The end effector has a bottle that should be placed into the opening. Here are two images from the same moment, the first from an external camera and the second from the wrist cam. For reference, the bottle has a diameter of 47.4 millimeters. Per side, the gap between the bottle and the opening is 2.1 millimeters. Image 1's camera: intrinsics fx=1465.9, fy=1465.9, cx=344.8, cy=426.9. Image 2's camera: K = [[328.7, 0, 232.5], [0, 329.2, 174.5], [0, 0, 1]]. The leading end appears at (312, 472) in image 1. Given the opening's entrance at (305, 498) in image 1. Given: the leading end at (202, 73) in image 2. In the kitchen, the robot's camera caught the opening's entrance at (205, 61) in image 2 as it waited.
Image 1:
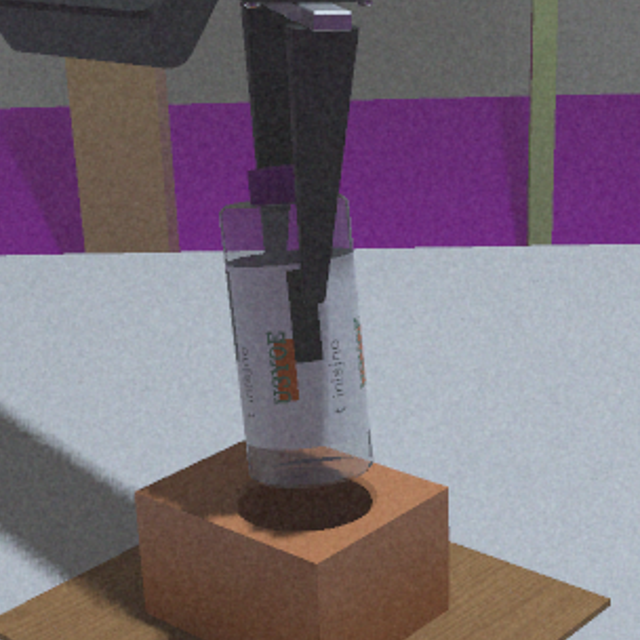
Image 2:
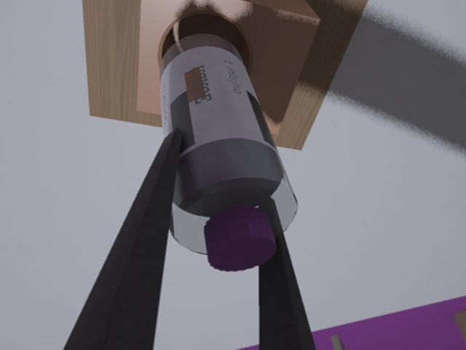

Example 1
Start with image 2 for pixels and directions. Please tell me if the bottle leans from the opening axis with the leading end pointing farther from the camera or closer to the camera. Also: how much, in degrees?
Closer, 6°
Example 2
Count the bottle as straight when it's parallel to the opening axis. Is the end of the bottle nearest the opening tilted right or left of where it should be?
left
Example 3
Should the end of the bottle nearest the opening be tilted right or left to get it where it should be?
right
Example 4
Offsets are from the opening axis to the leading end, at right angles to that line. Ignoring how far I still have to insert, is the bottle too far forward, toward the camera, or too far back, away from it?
It's too far back.
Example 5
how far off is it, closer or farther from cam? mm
farther, 2.9 mm
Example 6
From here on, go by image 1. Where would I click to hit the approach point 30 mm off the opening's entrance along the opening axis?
(301, 426)
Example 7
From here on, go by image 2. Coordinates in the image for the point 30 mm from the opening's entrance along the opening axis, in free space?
(204, 84)
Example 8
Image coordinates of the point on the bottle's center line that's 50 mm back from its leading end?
(214, 130)
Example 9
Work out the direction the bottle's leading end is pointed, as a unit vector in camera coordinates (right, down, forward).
[-0.18, -0.74, 0.65]
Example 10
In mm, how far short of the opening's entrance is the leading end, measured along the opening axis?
10.2 mm
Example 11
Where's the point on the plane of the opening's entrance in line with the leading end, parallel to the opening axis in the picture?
(202, 66)
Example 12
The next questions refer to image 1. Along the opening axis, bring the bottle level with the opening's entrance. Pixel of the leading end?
(313, 496)
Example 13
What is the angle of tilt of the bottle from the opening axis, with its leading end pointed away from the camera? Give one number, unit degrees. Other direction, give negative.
-10
